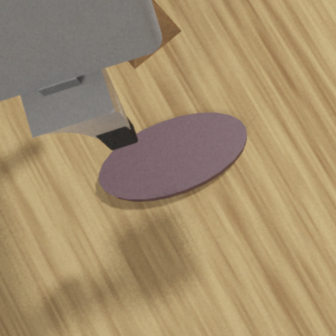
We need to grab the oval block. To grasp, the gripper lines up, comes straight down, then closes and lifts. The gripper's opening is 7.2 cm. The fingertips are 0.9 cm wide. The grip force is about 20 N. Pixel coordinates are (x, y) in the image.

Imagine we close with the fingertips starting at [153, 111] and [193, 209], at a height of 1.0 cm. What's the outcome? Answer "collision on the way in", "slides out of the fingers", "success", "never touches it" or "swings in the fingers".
success
